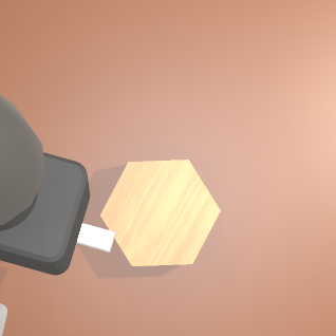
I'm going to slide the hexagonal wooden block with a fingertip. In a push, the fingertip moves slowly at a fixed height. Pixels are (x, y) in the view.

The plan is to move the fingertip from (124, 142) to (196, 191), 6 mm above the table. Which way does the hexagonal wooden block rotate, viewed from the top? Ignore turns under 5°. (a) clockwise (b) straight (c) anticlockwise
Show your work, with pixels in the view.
In the view, it goes mostly right.
The center of mass is at (161, 212).
The push's line passes above the center of mass.
Pushing right, above the center of mass, turns it clockwise.
Answer: a
